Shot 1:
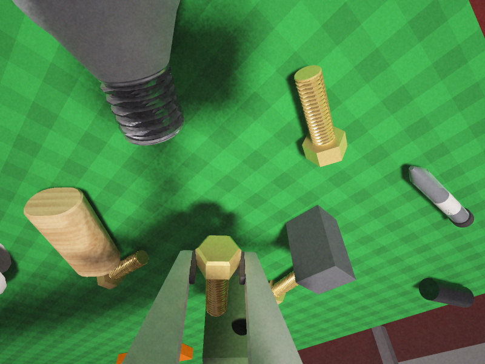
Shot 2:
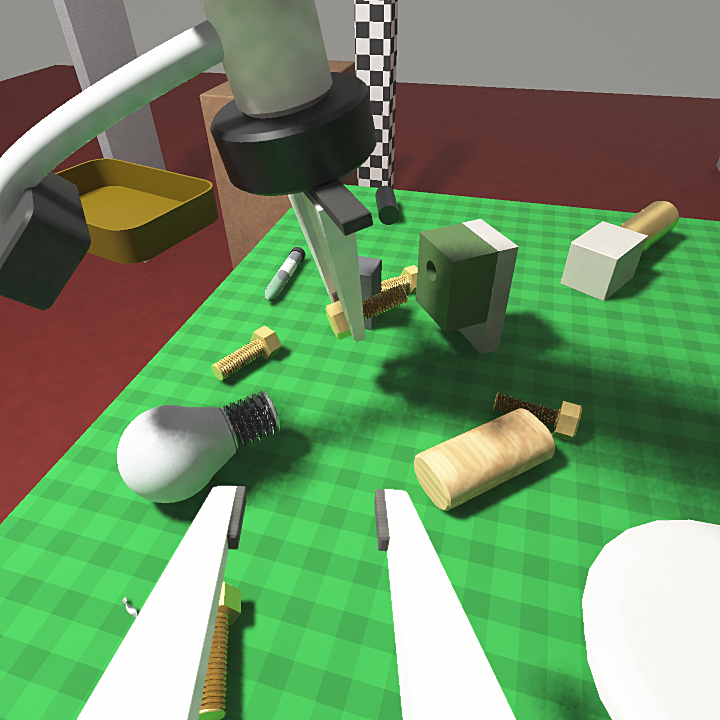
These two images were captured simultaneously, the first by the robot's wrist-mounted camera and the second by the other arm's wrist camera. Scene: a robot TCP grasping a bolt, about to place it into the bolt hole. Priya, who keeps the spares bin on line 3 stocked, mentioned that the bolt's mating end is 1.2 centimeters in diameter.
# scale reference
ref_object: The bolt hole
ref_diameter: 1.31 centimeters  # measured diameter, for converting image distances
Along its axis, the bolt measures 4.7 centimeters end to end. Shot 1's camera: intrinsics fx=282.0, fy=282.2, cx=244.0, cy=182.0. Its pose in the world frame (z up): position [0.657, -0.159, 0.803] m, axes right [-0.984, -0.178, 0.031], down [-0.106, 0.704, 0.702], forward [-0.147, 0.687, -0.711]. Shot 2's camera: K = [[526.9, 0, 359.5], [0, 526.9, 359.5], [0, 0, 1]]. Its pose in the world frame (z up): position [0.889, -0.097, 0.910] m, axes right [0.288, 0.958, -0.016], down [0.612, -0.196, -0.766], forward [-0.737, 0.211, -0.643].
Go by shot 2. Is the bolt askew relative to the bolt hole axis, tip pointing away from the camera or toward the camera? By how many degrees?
Toward, 7°

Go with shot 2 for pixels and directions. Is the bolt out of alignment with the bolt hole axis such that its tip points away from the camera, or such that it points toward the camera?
Toward

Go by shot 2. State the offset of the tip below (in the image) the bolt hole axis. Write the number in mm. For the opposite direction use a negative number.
9.3

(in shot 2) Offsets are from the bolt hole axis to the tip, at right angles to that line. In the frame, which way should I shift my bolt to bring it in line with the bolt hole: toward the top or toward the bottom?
top

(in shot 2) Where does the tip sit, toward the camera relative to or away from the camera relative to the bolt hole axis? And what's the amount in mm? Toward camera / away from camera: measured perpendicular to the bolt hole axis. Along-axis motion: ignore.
Toward, 13.5 mm

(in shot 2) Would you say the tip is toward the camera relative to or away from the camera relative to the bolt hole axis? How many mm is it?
Toward, 13.5 mm
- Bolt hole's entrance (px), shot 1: (241, 324)
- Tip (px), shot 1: (216, 307)
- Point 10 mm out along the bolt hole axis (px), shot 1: (243, 318)
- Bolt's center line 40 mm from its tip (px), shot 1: (218, 258)
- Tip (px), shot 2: (403, 293)
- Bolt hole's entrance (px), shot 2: (431, 270)
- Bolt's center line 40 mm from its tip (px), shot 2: (342, 319)
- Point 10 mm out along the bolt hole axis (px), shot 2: (417, 274)
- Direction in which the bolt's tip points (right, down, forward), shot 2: [0.91, -0.40, 0.15]
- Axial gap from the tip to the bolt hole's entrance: 27.1 mm
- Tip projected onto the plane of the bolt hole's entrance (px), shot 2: (444, 283)
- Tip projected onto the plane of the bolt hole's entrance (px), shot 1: (215, 324)

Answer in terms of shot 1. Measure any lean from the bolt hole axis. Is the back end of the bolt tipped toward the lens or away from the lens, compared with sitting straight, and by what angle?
Away from the lens, 11°

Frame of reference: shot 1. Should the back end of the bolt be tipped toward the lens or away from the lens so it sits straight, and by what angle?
Toward the lens, 11°
